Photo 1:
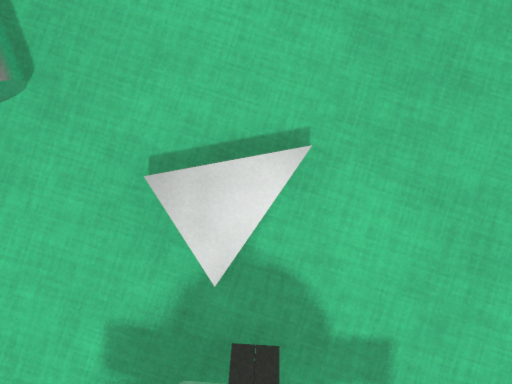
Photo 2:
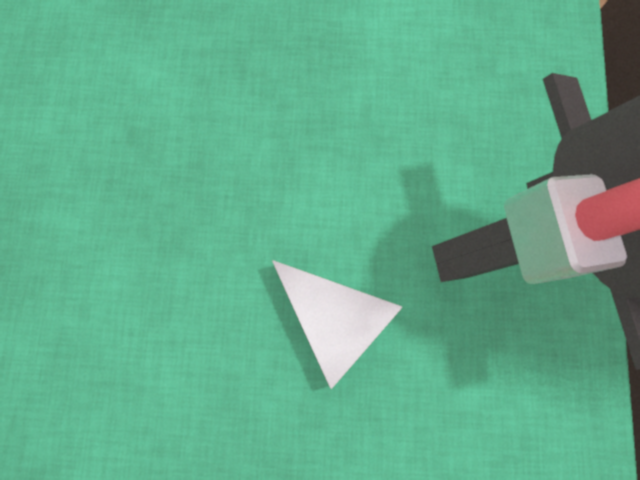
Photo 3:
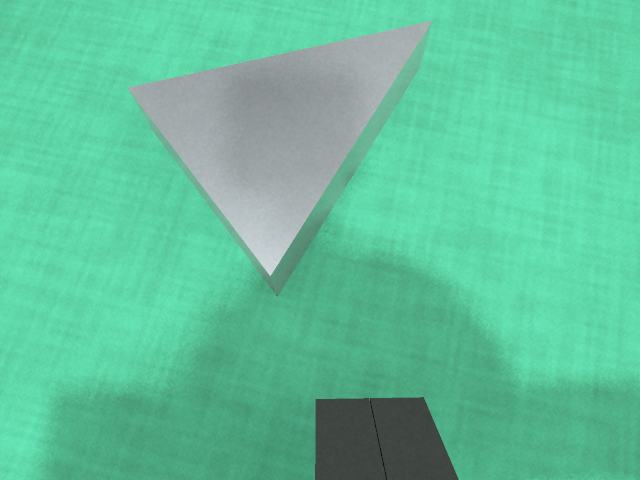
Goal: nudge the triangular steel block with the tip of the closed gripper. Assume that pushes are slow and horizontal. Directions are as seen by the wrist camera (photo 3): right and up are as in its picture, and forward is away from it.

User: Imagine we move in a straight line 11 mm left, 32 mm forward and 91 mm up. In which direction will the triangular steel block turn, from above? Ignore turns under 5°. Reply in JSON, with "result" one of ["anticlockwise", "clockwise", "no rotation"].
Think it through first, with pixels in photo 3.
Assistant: The push goes from (369, 448) to (316, 66).
In photo 3, it goes mostly up.
The center of mass is at (282, 140).
The push's line passes right of the center of mass.
Pushing up, right of the center of mass, turns it counterclockwise.
Answer: {"result": "anticlockwise"}
